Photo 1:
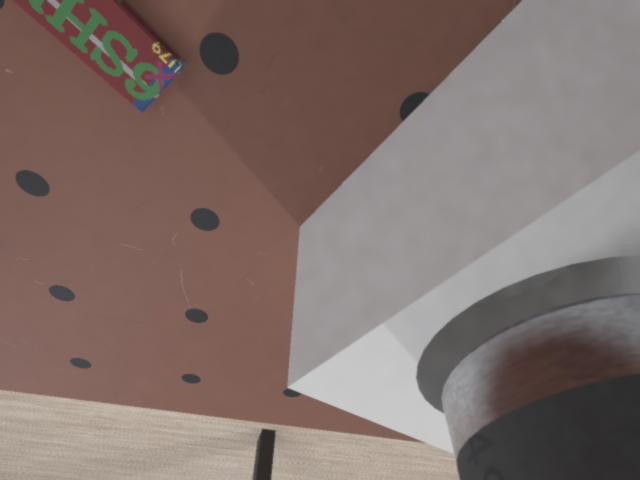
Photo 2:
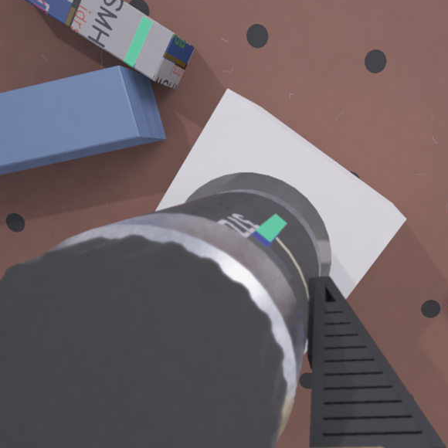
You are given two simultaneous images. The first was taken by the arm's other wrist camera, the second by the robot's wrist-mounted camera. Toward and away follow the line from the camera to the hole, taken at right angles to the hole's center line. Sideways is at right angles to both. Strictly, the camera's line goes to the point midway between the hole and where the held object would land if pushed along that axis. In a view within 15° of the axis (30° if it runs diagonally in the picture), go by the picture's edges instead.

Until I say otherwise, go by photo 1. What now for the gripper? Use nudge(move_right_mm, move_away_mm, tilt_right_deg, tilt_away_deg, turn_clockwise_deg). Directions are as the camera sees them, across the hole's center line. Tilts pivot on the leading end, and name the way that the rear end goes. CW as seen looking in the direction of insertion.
nudge(-1.0, 1.6, 1, 0, 0)
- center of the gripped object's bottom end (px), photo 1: [579, 377]
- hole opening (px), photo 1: [565, 363]
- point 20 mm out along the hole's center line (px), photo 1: [622, 466]
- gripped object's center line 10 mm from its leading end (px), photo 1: [607, 427]
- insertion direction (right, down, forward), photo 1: [0.01, -0.65, 0.76]
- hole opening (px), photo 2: [250, 256]
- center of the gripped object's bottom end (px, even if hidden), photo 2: [248, 263]
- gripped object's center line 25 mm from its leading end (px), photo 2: [233, 280]
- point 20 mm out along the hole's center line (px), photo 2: [237, 268]
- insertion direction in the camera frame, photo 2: [0.04, -0.27, 0.96]
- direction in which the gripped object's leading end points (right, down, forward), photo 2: [0.03, -0.26, 0.96]
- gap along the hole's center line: 4.3 mm
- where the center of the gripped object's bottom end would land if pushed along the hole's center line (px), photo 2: [250, 260]
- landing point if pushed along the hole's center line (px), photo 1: [568, 358]

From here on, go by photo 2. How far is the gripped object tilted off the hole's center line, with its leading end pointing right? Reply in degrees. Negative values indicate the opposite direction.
-0.6

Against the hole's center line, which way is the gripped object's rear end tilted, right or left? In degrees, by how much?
right, 0.6 degrees
